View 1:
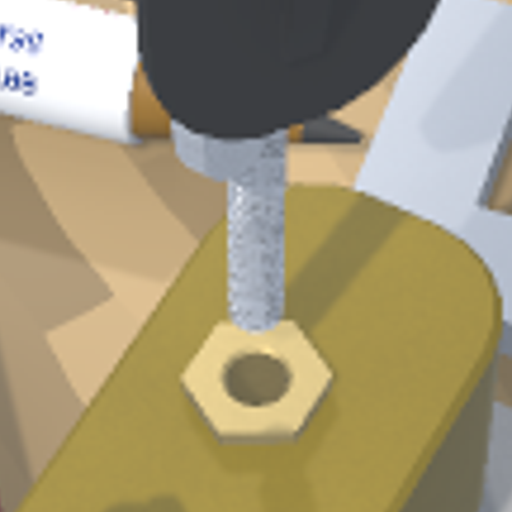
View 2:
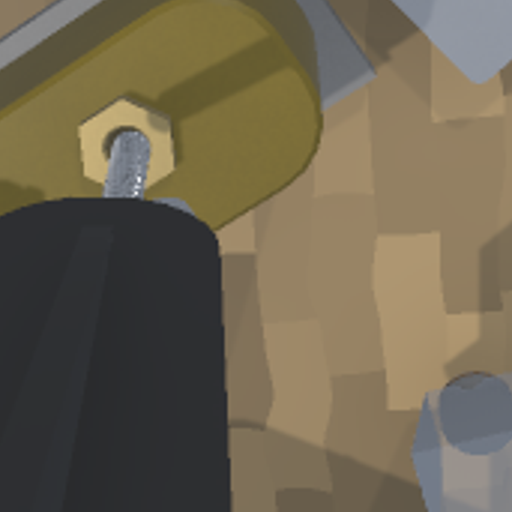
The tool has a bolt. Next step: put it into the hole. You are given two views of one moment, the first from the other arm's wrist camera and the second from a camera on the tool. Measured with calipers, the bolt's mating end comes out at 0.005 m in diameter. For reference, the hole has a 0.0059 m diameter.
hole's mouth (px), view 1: [256, 376]
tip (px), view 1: [255, 312]
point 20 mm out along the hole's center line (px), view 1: [250, 244]
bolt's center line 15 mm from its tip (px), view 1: [256, 208]
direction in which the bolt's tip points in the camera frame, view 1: [-0.04, 0.45, 0.89]
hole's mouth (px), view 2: [126, 148]
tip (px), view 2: [131, 147]
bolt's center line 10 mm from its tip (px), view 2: [126, 178]
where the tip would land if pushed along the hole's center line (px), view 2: [136, 131]
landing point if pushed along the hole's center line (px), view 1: [257, 350]
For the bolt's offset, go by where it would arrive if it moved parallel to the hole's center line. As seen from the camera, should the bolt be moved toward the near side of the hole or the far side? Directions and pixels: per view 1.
near
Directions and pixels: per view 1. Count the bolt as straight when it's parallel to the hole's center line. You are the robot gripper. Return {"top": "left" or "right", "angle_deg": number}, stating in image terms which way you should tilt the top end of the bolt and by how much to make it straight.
{"top": "left", "angle_deg": 2}
